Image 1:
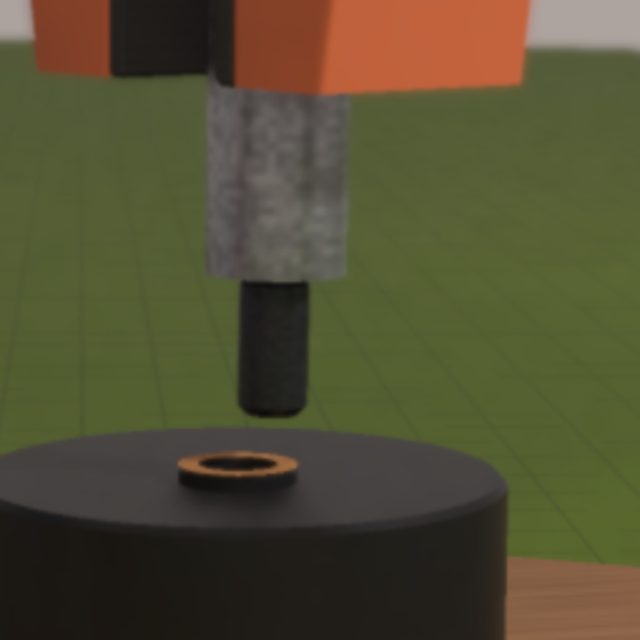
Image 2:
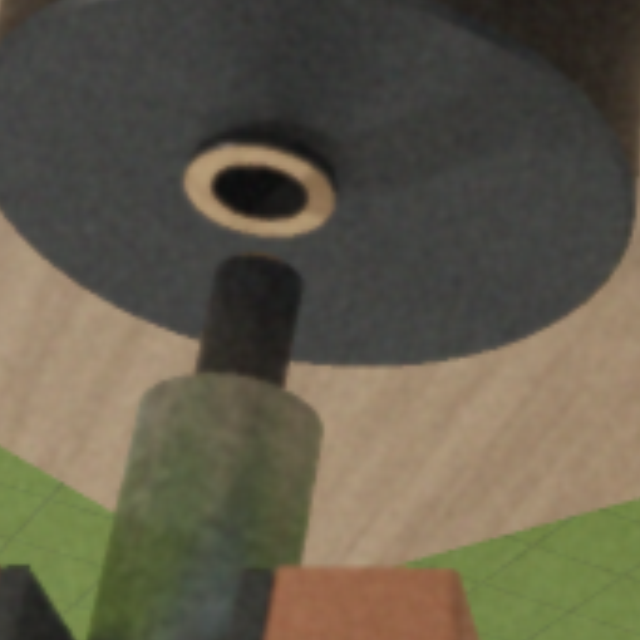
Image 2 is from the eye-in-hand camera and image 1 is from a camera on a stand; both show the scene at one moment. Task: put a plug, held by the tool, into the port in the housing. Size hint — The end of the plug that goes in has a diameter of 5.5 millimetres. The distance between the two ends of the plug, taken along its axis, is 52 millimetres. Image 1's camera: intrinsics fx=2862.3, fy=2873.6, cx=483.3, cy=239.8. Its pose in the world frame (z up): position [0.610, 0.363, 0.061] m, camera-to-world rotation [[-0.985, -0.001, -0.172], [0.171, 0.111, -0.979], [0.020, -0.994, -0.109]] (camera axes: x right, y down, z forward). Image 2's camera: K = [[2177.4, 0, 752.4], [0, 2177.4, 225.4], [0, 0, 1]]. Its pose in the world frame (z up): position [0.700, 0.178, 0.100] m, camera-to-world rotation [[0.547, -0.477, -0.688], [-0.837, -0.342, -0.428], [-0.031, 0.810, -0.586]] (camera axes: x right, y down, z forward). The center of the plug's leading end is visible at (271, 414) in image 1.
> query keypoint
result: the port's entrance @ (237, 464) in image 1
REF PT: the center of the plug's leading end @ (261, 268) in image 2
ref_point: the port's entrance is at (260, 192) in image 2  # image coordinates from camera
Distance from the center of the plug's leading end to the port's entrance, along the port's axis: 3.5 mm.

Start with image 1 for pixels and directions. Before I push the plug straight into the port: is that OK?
Not yet. Move the plug 0.003 m left and 0.002 m toward the camera. Then slide it straight in.
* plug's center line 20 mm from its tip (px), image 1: (277, 156)
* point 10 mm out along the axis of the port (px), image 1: (239, 335)
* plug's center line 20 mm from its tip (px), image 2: (205, 556)
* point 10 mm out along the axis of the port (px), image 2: (232, 326)
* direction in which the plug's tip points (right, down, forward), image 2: [0.03, -0.82, 0.58]
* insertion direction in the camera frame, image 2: [0.03, -0.81, 0.59]
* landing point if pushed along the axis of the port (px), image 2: (270, 223)
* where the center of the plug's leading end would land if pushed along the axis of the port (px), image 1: (271, 459)
